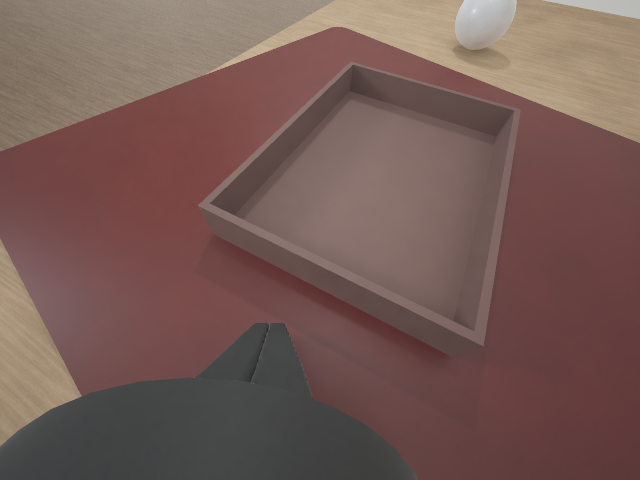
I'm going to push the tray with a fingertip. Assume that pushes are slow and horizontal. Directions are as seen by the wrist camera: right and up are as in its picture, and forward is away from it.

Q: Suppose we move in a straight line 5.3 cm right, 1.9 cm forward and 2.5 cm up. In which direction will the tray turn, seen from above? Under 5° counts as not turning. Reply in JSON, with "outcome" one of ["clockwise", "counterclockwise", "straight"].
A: {"outcome": "counterclockwise"}

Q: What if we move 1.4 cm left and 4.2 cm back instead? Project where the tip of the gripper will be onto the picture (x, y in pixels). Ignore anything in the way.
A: [188, 385]

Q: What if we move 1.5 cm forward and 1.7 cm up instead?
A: [275, 286]
